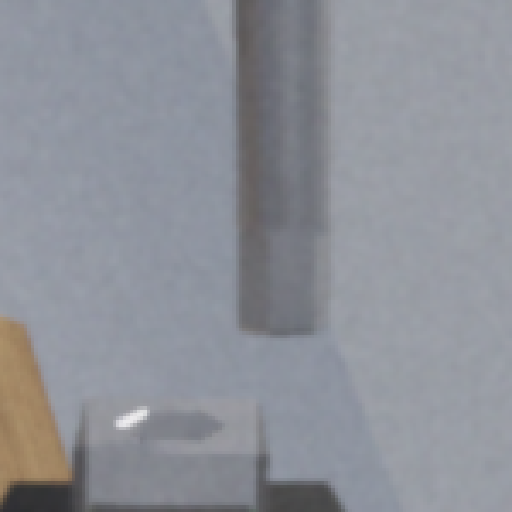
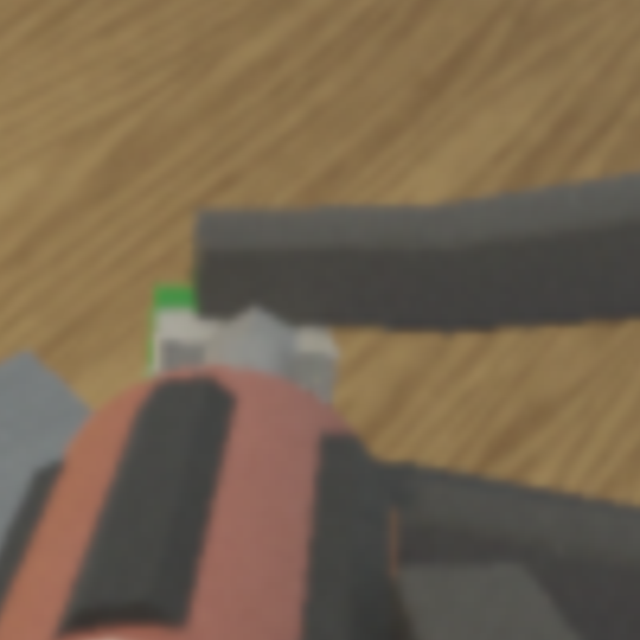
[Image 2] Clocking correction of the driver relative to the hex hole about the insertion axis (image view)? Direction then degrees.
CW 6 deg
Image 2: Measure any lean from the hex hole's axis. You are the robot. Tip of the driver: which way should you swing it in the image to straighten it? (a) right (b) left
b
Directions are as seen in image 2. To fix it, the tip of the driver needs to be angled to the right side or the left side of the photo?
It needs to be angled to the left side.
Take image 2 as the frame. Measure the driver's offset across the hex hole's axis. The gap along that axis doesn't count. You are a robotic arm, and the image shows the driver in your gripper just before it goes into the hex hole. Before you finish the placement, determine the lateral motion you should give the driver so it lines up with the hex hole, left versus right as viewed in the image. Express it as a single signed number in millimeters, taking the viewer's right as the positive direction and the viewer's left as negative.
-3.4 mm
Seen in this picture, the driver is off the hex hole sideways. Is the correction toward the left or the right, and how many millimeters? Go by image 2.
Toward the left, 3.4 mm
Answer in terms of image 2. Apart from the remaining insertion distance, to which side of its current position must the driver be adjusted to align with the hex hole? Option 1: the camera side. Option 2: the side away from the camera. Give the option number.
2
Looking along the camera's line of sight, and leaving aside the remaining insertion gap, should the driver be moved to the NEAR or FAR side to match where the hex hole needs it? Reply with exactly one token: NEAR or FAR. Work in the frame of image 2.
FAR
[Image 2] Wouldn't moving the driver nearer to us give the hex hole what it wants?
No
